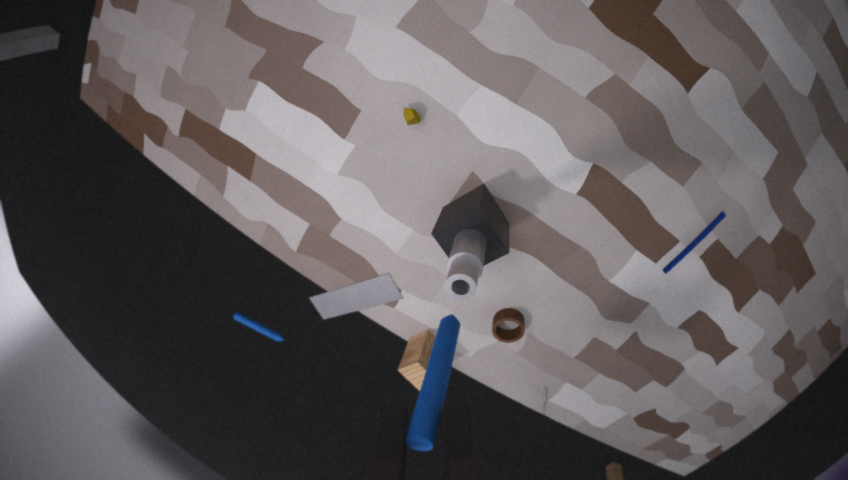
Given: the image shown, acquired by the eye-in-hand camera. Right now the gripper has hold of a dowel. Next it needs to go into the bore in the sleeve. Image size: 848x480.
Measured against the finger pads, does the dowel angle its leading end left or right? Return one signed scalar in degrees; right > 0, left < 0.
12
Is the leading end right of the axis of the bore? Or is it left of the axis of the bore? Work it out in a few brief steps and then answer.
Leading end at (451, 316), bore at (460, 287)
Gap along the axis ≈ 25.1 mm
Pushed straight in, it lands at (458, 287)
Its miss has a component of 1.6 px left
Scale that way ≈ 1.88 px/mm
Offset = 1.6 / 1.88 = 0.9 mm
So: Left
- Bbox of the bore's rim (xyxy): [451, 279, 469, 295]
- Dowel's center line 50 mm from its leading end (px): (431, 398)
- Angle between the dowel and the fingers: 12 degrees
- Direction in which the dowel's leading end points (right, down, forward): [0.21, -0.44, 0.87]
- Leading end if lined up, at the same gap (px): (453, 316)
